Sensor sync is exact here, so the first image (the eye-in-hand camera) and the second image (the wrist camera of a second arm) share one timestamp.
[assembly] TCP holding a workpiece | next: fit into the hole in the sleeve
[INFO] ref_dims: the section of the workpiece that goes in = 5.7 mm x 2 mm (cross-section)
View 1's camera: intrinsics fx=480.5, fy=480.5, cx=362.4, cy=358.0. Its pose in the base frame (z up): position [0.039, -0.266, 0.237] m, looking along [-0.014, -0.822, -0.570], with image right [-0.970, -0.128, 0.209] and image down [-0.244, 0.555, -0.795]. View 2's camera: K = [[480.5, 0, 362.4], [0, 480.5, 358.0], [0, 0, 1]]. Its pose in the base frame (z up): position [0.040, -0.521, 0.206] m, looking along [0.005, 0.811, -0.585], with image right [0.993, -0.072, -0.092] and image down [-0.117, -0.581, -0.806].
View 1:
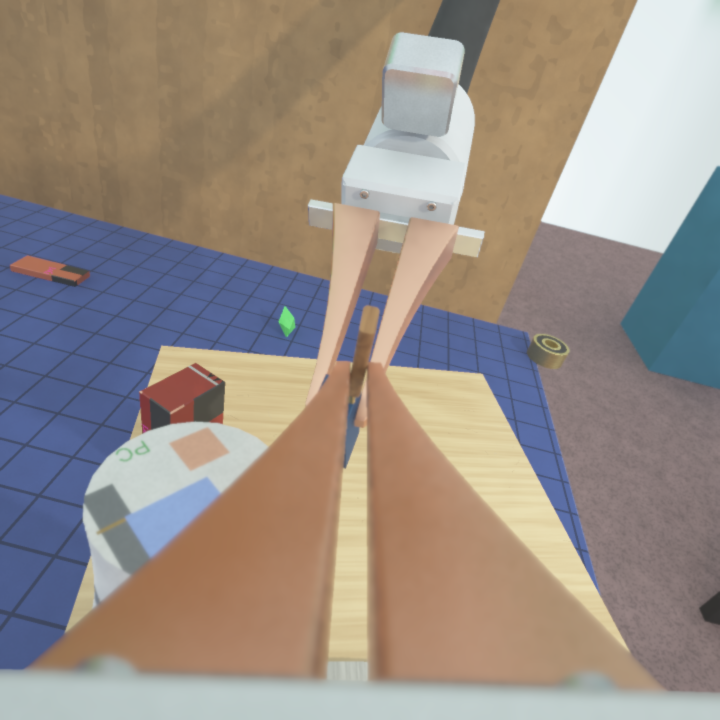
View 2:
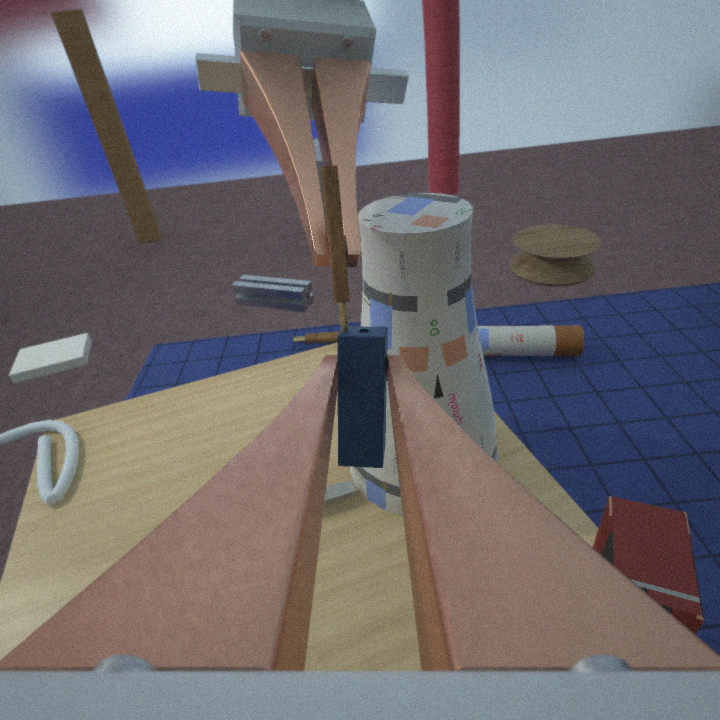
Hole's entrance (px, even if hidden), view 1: (335, 398)
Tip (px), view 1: (352, 397)
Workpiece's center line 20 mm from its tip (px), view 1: (358, 368)
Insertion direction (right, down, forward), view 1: [-0.03, 0.55, 0.84]
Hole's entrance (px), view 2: (363, 330)
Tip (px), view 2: (344, 330)
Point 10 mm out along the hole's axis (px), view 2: (364, 298)
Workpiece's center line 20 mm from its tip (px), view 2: (338, 264)
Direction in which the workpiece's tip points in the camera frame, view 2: [0.09, 0.97, 0.23]
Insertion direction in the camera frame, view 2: [-0.01, 0.97, 0.23]
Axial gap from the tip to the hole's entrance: 0.3 mm
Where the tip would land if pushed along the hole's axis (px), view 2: (344, 331)
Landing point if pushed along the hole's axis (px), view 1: (352, 397)
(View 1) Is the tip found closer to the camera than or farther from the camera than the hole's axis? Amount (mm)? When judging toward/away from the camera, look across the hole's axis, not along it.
0.3 mm farther
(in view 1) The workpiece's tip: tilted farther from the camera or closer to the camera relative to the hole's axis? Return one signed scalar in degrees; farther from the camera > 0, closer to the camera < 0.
1
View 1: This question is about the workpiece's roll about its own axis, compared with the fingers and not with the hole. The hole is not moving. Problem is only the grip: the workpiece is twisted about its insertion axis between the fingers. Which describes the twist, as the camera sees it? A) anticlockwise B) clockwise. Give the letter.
B
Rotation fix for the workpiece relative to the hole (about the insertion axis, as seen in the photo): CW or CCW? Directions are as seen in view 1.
CW
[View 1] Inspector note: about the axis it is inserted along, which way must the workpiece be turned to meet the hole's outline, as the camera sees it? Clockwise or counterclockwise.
clockwise
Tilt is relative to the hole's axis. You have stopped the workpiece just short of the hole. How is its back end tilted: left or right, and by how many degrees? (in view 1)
Right, 5°
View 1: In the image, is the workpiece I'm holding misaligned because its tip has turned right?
No
